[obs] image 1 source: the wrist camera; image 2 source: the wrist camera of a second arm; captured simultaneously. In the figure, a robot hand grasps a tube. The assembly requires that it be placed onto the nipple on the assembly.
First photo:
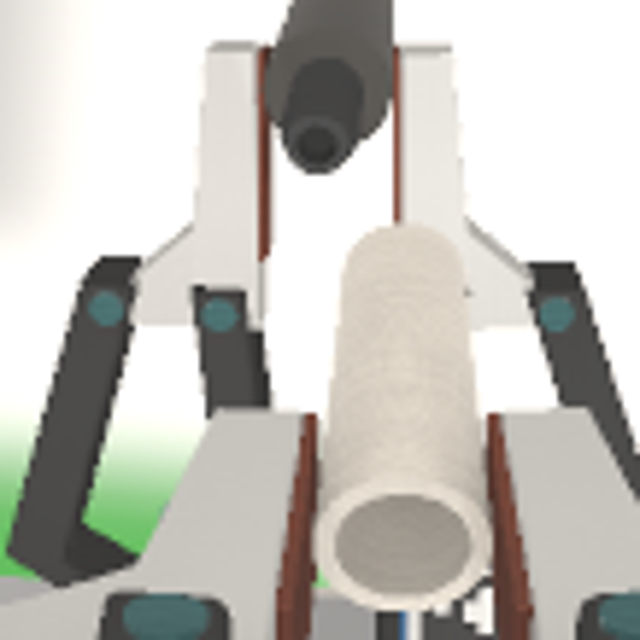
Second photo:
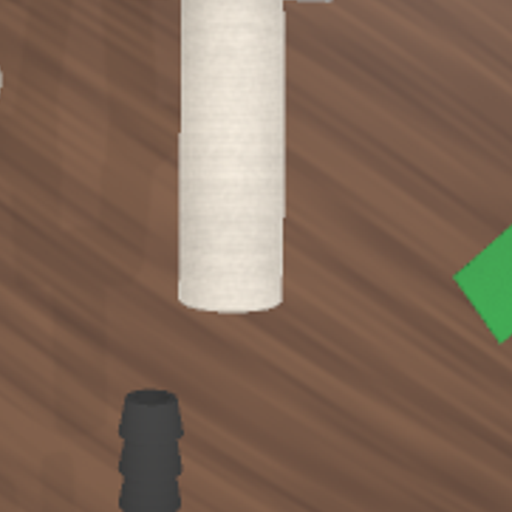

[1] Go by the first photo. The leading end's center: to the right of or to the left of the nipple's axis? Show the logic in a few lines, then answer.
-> Leading end at (403,276), nipple at (317,145)
Gap along the axis ≈ 15.6 mm
Pushed straight on, it lands at (403,224)
Its miss has a component of 92.2 px right
Scale that way ≈ 8.99 px/mm
Offset = 92.2 / 8.99 = 10.3 mm
=> right

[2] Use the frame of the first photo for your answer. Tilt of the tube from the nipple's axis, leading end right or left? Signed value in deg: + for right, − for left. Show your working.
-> Leading end at (403,276)
30 mm back along its center line: (403,419)
If it were straight, that would be at (405,411)
The difference has a component of 1.3 px left
At about 12.22 px/mm, that's 1.3 / 12.22 = 0.1 mm
Its back end leans asin(0.1 / 30) = 0° that way
=> 0

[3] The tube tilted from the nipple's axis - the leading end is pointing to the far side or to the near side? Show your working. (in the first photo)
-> Leading end at (403,276)
30 mm back along its center line: (403,419)
If it were straight, that would be at (405,411)
The difference has a component of 8.8 px to the far side
At about 10.08 px/mm, that's 8.8 / 10.08 = 0.9 mm
Its back end leans asin(0.9 / 30) = 2° that way, so its leading end points to the near side
=> near side

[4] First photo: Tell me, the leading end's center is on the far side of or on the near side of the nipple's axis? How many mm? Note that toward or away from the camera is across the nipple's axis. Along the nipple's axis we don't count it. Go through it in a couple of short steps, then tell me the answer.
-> The first photo: leading end at (403,276), nipple at (317,145)
The second photo: leading end at (229,301), nipple at (151,397)
Let g be the gap along the axis, d the offset away from the first photo's camera, and s the offset to the right in the first photo
s ≈ 10.3 mm
In the first photo it looks 12.1 mm out along the axis: 0.31 g + 0.95 d - 0.1 s = 12.1
In the second photo it looks 11.8 mm out along the axis: 0.95 g - 0.31 d - 0.03 s = 11.8
Solving: g = 15.6 mm, d = 8.7 mm
=> 8.7 mm to the far side
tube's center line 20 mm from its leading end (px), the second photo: (232,138)
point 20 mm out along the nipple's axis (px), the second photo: (153,256)
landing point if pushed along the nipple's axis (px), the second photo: (226,420)

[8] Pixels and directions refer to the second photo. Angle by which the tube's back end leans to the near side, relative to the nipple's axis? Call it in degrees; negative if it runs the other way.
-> 2
